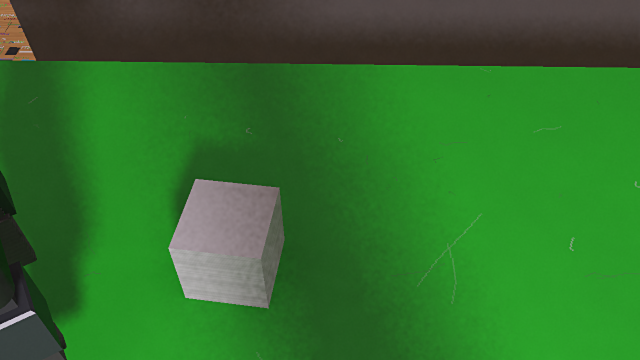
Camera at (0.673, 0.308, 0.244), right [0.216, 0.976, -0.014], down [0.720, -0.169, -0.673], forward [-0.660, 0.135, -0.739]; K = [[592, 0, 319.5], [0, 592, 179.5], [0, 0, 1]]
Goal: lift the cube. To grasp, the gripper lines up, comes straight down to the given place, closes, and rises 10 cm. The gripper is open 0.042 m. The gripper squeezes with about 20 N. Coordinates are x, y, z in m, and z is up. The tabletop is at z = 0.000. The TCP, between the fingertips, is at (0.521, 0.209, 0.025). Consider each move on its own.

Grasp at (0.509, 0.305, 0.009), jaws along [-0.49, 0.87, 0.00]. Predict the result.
A finger hits the cube on the way in.

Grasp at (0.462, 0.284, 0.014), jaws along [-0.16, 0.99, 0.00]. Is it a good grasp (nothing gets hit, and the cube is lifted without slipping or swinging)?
No

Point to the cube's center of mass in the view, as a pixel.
(231, 243)

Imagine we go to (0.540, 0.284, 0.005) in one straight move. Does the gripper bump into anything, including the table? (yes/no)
yes

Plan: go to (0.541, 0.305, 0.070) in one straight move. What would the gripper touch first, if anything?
Nothing

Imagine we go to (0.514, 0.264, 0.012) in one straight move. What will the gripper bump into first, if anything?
Nothing
